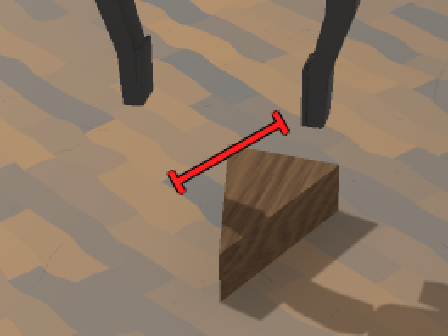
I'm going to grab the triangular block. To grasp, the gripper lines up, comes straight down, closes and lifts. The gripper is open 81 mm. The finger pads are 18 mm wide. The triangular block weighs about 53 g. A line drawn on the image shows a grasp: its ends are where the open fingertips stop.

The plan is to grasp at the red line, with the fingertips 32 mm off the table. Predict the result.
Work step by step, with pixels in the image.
Open fingertips: [176, 182] and [280, 123]
Way in: clear.
Between the pads: nothing. They close 3 mm short of it.
Answer: The fingers miss it, and close on air.
